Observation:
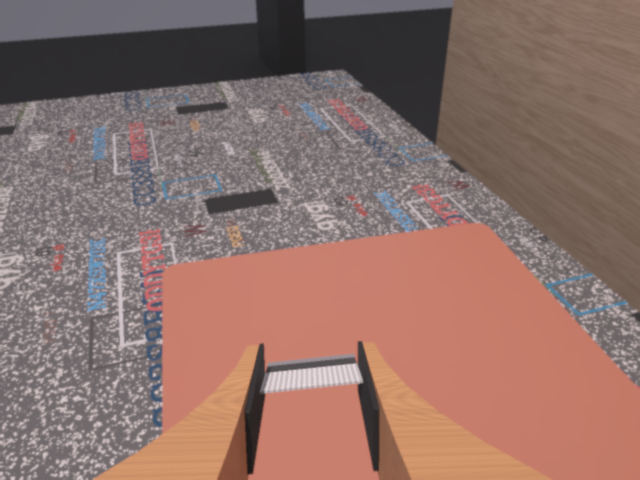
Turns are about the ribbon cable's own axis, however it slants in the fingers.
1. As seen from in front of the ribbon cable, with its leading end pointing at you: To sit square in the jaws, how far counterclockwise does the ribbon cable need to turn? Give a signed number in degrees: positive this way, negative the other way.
+5
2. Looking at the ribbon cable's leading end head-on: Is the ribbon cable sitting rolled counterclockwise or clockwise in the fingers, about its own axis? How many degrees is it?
Clockwise, 5 degrees
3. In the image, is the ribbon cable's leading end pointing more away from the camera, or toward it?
Away
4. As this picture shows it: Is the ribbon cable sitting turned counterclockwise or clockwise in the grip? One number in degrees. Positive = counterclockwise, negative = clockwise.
+5
